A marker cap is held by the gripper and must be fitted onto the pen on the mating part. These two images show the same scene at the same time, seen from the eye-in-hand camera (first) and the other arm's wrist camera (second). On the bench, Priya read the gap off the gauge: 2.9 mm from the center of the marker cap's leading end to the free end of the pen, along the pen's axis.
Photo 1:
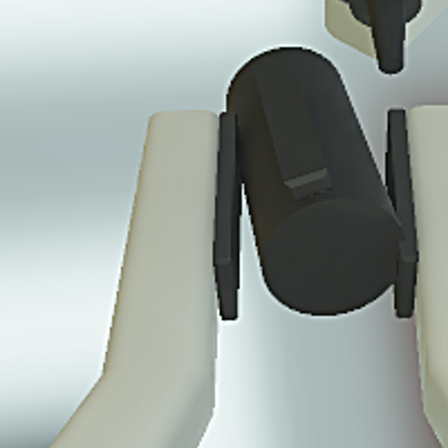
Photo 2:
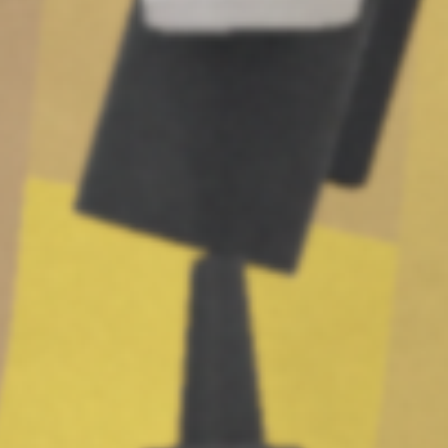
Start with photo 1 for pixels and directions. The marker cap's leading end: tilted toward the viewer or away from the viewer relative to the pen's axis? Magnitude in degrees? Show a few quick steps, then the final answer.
If it were straight, the marker cap would be seen about 49° from end-on
It's seen about 32° from end-on
Its back end leans 49 - 32 = 17° toward the viewer, so its leading end points away from the viewer
Answer: away, 17°

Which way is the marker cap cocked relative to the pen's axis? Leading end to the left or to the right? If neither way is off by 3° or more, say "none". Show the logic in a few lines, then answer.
Leading end at (285, 97)
30 mm back along its center line: (333, 257)
If it were straight, that would be at (285, 323)
The difference has a component of 53.0 px to the right
At about 10.09 px/mm, that's 53.0 / 10.09 = 5.3 mm
Its back end leans asin(5.3 / 30) = 10° that way, so its leading end points to the left
Answer: left

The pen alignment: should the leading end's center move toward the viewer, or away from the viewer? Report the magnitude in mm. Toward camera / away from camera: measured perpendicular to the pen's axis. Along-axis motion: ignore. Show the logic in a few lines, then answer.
Photo 1: leading end at (285, 97), pen at (391, 66)
Photo 2: leading end at (182, 245), pen at (217, 259)
Let g be the gap along the axis, d the offset away from photo 1's camera, and s the offset to the right in photo 1
s ≈ -12.8 mm
In photo 1 it looks 2.8 mm out along the axis: 0.74 g + 0.67 d + 0.04 s = 2.8
In photo 2 it looks -2.1 mm across the axis (right is positive): -1.0 d + 0.03 s = -2.1
Solving: g = 2.9 mm, d = 1.7 mm
Answer: toward, 1.7 mm

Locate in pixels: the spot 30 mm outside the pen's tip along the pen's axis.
(409, 285)

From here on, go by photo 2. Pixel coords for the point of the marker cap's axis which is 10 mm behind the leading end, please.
(229, 85)

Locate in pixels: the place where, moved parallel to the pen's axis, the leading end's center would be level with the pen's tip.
(183, 292)

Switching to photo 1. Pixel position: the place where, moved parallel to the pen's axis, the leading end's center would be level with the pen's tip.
(285, 79)
